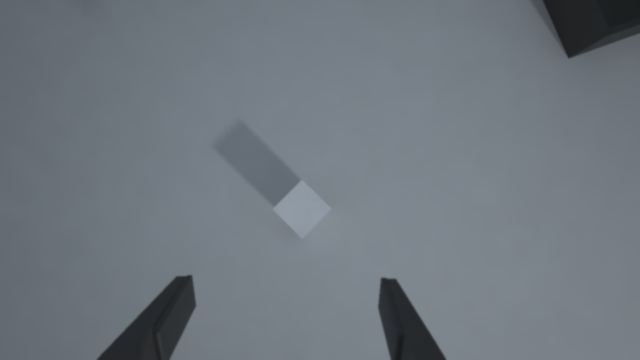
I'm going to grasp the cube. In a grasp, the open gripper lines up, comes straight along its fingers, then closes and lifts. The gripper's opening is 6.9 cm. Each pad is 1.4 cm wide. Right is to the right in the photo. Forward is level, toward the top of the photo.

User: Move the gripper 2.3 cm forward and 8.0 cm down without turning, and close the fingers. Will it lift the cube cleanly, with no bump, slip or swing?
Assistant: No.

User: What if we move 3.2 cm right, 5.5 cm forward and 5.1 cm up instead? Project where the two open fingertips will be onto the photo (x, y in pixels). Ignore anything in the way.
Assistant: (258, 100) and (552, 105)

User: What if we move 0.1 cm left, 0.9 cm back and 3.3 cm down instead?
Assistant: (217, 292) and (363, 293)

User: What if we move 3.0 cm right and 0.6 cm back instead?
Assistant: (275, 305) and (458, 307)

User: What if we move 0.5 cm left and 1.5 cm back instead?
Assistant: (179, 331) and (365, 333)

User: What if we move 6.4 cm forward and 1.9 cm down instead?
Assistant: (215, 133) and (368, 135)

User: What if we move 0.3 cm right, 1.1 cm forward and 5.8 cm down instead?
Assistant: (240, 244) and (364, 246)
